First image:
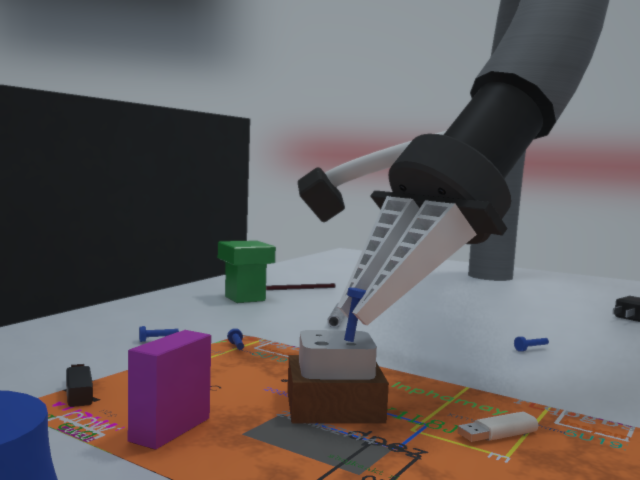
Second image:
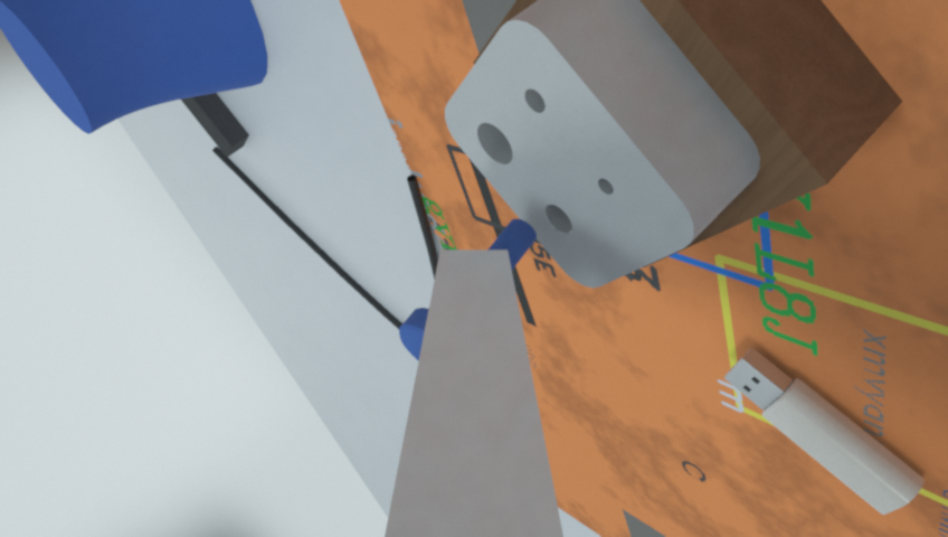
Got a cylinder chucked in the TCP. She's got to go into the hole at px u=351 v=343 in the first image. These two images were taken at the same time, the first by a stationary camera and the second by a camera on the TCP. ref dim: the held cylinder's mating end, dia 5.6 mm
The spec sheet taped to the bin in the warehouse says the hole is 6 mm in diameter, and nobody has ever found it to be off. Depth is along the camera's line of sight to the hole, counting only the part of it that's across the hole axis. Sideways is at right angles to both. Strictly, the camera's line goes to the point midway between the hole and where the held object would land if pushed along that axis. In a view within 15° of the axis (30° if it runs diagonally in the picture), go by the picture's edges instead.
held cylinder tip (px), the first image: (348, 340)
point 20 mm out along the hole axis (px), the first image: (352, 309)
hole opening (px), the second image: (557, 219)
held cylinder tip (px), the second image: (523, 230)
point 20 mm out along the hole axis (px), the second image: (479, 289)
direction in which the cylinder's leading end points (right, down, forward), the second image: [0.55, -0.69, 0.47]
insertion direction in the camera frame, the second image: [0.69, -0.60, 0.41]
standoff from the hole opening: 3.5 mm
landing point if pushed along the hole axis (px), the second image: (536, 219)
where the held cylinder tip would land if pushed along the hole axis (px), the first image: (348, 346)
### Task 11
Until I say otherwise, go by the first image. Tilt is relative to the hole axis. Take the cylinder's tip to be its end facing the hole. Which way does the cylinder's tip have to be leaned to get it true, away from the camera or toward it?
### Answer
Away
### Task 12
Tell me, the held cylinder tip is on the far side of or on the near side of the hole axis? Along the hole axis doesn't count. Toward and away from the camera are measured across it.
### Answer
near side
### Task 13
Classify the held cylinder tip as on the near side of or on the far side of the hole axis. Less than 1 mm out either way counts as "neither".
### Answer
near side
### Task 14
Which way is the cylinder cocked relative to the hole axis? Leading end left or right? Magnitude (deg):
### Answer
left, 8.1°
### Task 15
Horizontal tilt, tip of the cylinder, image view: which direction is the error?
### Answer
Left
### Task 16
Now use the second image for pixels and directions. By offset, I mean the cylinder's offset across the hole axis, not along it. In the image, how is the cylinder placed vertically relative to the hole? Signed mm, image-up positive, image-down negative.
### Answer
+2.6 mm
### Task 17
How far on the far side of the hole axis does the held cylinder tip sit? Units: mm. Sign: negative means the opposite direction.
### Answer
5.5
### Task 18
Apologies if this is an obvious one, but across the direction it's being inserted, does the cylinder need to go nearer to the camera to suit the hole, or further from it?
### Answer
nearer
